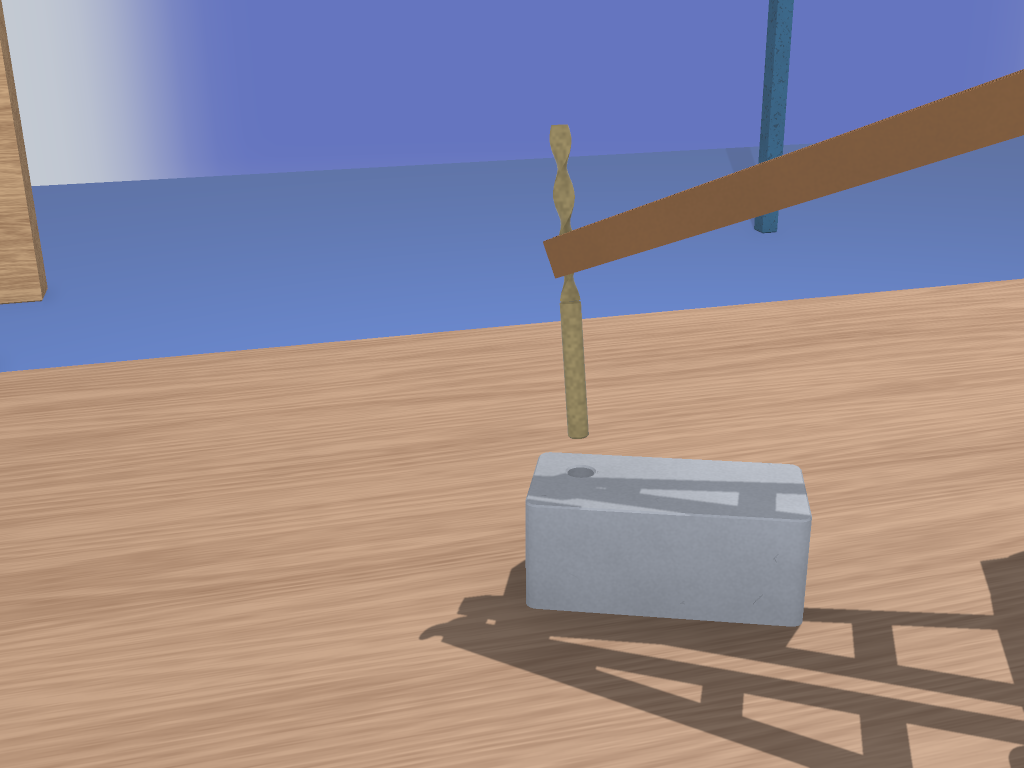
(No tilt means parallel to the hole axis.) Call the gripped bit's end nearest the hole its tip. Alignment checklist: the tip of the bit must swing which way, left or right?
left
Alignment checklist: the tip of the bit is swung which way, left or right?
right
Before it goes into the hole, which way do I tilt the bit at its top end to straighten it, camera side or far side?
Camera side
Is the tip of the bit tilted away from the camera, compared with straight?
No
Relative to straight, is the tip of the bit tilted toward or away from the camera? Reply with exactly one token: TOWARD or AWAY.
TOWARD
